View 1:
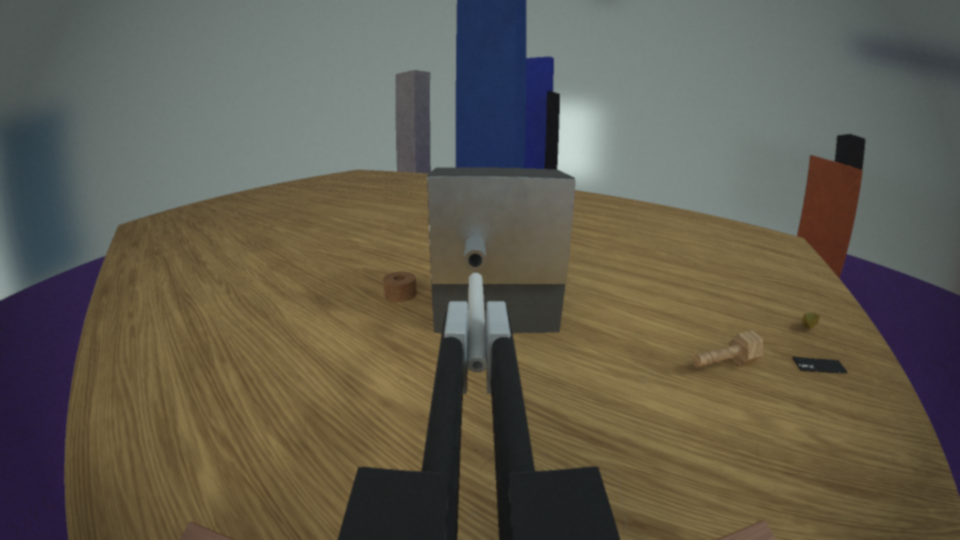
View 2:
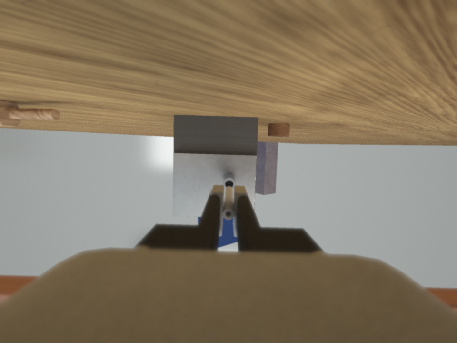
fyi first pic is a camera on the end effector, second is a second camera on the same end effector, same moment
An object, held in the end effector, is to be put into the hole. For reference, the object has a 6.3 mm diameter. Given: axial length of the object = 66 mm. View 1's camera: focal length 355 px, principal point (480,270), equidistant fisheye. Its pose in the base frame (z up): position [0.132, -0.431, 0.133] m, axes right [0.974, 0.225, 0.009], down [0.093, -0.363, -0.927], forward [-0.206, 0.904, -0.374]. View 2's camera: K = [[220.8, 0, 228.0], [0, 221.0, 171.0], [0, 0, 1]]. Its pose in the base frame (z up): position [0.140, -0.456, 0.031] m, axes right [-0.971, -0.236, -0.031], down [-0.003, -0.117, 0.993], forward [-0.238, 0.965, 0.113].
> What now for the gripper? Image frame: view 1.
It's lined up and straight, so slide it straight in.
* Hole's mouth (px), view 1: (475,260)
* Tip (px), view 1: (475,278)
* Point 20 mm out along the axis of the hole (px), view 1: (475,274)
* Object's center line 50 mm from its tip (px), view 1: (476,336)
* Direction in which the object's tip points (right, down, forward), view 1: [-0.02, -0.38, 0.93]
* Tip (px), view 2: (229,189)
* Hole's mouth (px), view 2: (229,184)
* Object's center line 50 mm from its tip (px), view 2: (228,206)
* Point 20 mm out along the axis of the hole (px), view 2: (229,188)
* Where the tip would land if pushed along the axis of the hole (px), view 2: (229,184)
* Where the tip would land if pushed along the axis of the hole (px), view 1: (475,259)
